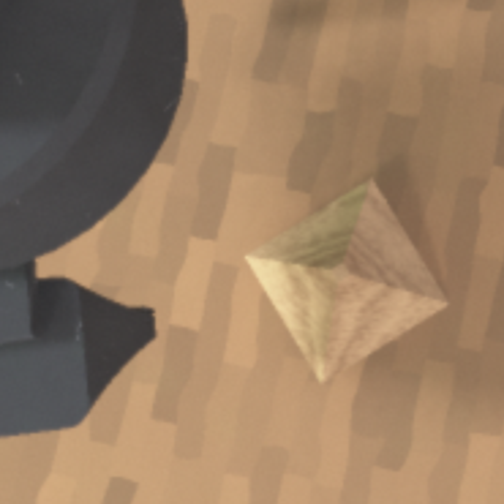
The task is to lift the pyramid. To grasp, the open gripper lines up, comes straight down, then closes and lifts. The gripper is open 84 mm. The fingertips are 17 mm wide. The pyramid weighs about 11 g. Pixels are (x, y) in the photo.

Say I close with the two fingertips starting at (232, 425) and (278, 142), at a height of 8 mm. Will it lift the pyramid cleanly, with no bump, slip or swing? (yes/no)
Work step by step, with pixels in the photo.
Way in: clear.
The fingers overlap it by 5 mm from their tips.
They meet a corner or a slope.
That's too steep for friction to hold.
Answer: no
